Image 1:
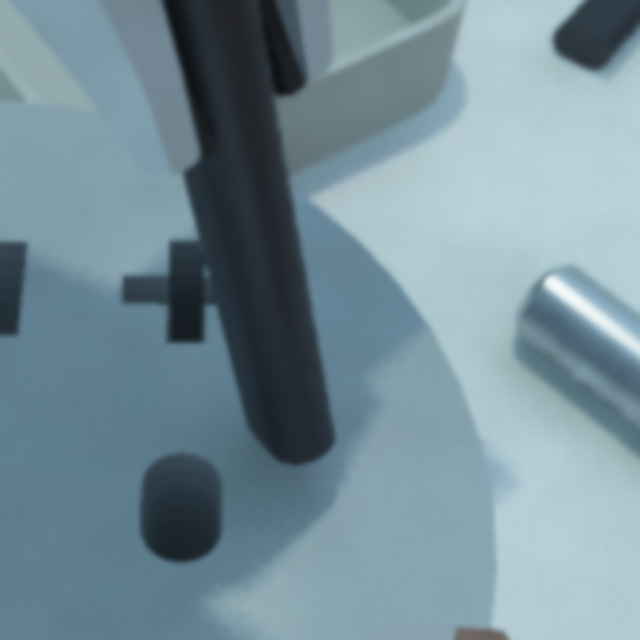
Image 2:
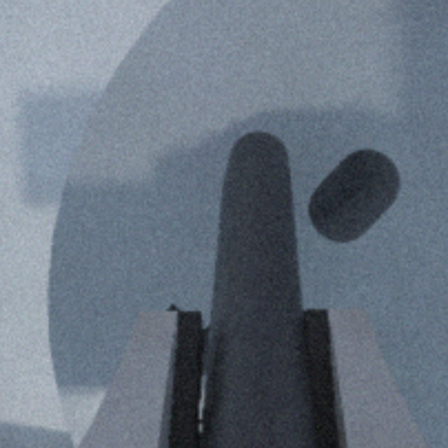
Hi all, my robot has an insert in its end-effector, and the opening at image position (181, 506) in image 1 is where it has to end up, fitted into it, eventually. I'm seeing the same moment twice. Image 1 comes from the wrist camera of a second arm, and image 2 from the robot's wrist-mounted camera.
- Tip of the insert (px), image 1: [290, 427]
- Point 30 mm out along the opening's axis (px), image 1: [181, 377]
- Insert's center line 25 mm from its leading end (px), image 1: [256, 273]
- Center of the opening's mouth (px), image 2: [354, 196]
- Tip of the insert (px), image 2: [254, 177]
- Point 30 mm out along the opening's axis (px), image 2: [382, 216]
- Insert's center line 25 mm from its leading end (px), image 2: [254, 255]
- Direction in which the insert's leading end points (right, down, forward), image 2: [-0.02, -0.57, 0.82]
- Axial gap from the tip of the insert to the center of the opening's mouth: 6.4 mm
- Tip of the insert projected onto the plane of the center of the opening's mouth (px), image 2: [255, 174]
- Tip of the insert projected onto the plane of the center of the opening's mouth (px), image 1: [286, 452]

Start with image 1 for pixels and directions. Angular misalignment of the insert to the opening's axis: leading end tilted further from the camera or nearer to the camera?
Nearer

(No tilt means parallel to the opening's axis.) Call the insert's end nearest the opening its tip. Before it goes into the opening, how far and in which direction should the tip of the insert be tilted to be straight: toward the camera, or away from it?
13° away from the camera

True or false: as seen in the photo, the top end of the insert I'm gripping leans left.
True

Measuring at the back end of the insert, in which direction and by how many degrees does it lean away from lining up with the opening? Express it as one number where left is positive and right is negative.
+14°

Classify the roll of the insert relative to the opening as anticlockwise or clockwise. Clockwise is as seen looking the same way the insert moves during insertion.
Anticlockwise

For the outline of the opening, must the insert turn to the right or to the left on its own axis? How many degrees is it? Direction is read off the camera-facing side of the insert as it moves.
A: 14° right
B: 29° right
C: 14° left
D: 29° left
D

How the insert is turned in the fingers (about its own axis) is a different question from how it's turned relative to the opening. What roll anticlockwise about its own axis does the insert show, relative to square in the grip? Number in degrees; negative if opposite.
-15

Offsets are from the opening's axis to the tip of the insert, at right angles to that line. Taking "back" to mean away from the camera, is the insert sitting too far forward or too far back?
too far back
